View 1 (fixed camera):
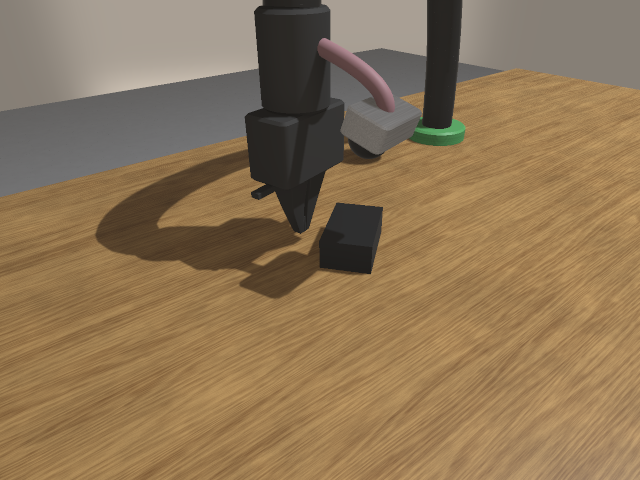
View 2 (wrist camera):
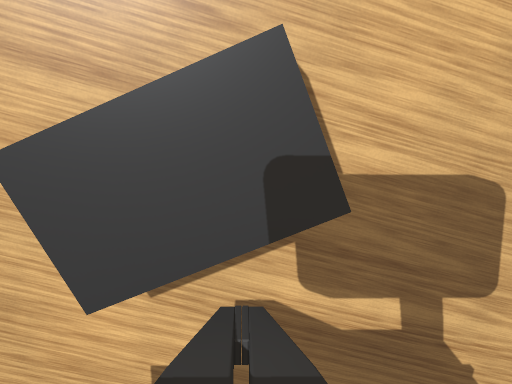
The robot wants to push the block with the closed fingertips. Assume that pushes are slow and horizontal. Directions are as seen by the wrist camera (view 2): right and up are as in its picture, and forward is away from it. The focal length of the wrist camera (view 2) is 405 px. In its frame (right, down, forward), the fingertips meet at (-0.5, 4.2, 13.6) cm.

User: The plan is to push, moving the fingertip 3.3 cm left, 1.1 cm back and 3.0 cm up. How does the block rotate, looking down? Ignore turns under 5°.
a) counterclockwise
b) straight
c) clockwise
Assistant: c
